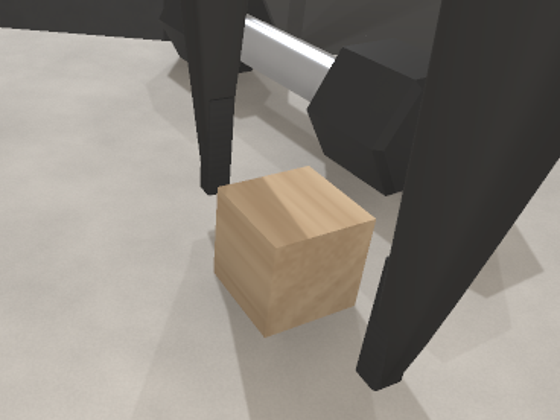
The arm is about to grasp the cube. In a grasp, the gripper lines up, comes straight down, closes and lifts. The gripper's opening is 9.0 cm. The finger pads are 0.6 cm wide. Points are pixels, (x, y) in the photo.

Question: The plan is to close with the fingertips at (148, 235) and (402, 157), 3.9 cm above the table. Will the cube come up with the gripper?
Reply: No
